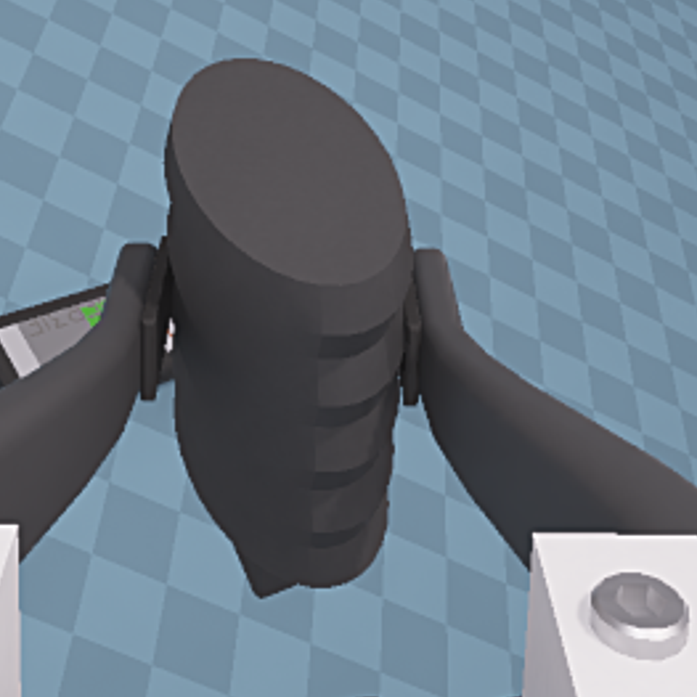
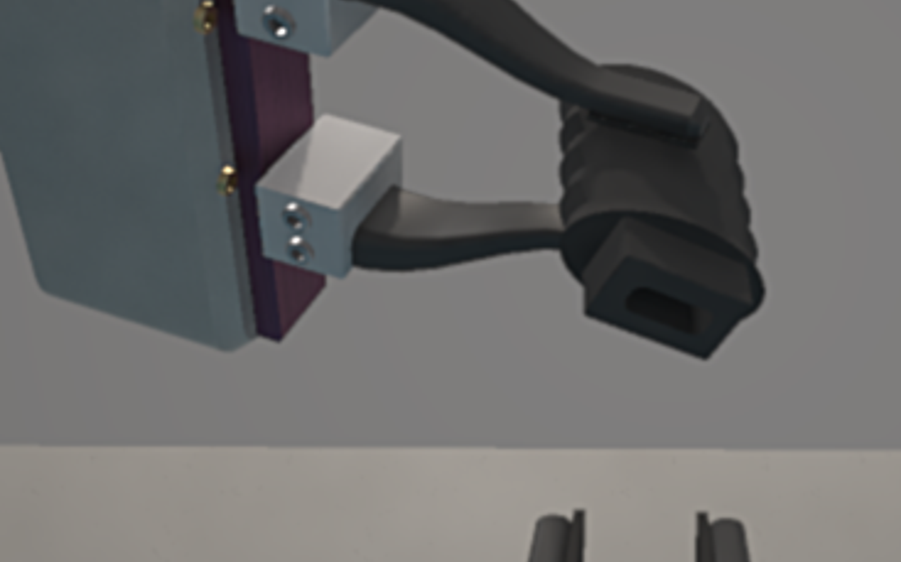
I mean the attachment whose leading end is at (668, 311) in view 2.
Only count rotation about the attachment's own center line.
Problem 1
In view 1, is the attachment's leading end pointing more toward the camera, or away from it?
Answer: Away
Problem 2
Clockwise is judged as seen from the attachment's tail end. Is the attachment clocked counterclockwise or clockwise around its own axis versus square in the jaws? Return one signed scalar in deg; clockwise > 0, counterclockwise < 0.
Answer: -24
